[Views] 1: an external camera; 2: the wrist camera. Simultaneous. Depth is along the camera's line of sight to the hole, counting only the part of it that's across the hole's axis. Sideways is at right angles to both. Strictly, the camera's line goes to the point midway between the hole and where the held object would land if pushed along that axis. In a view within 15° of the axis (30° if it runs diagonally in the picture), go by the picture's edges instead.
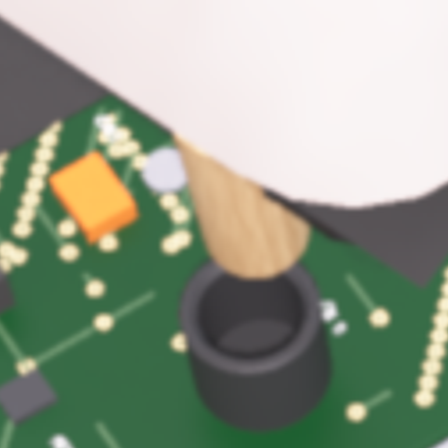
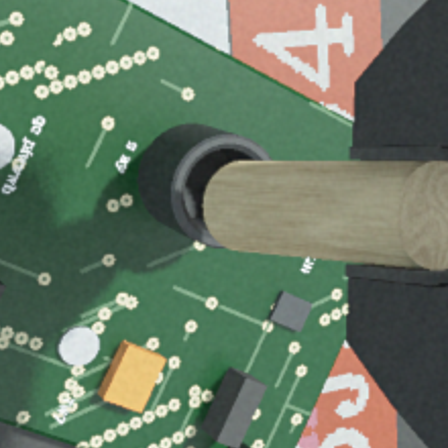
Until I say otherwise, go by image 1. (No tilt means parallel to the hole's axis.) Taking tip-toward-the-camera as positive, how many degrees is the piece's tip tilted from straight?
-12 degrees
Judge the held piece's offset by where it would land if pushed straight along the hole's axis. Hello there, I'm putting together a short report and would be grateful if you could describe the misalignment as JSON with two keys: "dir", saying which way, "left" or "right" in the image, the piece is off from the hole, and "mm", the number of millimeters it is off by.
{"dir": "right", "mm": 2}
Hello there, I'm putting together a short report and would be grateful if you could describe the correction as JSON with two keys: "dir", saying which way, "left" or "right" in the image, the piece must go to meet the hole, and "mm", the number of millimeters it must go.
{"dir": "left", "mm": 2}
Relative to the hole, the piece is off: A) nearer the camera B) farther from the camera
B
